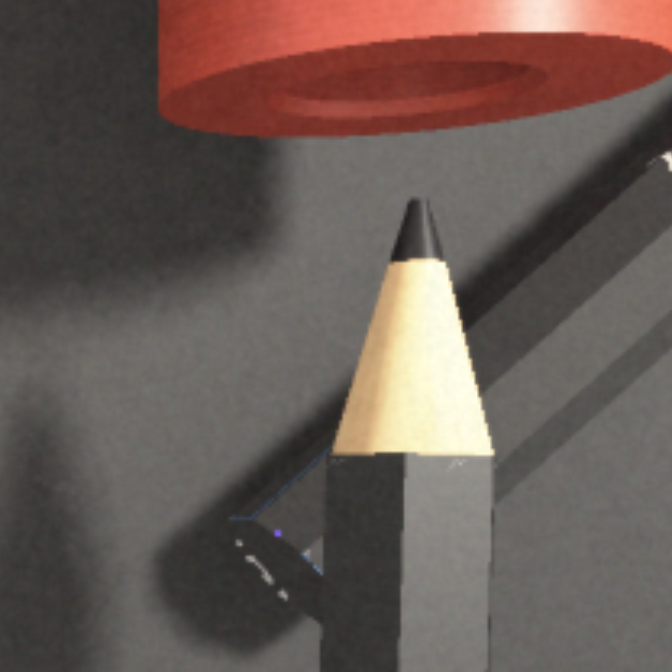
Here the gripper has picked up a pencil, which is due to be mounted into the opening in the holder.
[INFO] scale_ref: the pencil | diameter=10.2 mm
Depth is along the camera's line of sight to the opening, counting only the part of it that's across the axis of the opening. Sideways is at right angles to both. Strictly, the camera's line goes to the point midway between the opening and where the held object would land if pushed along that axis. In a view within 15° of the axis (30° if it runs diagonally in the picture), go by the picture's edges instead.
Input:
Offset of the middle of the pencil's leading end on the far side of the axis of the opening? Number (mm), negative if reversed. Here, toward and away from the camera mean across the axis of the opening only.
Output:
-1.7
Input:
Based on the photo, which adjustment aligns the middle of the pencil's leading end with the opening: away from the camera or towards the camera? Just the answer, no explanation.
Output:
Away
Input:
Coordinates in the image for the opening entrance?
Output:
(403, 91)
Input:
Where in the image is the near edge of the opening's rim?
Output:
(403, 67)
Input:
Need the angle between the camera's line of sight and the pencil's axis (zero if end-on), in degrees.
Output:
81 degrees
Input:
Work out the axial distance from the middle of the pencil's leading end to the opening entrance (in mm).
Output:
7.0 mm
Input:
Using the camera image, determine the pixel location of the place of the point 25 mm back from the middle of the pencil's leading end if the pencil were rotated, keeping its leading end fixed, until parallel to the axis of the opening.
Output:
(418, 614)
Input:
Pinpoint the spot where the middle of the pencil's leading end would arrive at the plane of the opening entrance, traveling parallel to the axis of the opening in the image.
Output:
(418, 83)
